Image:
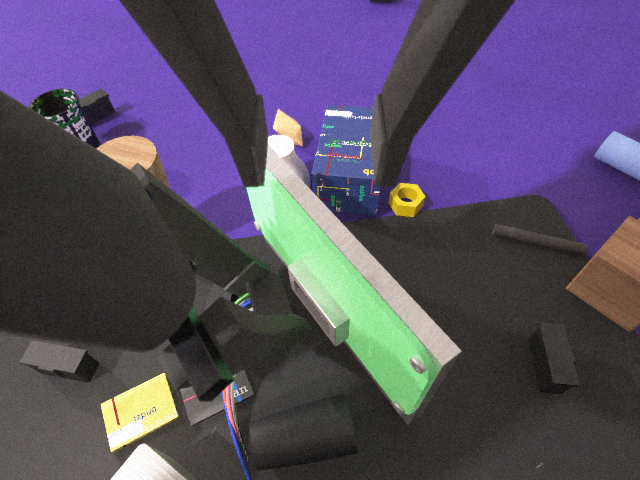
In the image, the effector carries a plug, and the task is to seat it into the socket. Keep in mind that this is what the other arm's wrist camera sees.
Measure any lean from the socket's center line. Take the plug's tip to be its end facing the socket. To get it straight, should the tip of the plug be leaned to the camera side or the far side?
Lean it 19° to the far side.
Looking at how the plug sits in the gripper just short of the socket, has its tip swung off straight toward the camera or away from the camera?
Its tip has swung 19° toward the camera.
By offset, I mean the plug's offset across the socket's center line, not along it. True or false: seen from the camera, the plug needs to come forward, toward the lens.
True
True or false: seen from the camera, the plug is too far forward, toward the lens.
False
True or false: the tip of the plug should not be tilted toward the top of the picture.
False
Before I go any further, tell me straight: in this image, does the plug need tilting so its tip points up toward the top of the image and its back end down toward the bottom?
Yes
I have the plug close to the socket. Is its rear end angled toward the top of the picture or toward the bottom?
Top
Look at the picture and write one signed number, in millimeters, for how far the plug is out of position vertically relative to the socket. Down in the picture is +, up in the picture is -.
-8.5 mm
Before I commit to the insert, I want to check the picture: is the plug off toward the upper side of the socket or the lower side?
It's off toward the upper side in the picture.
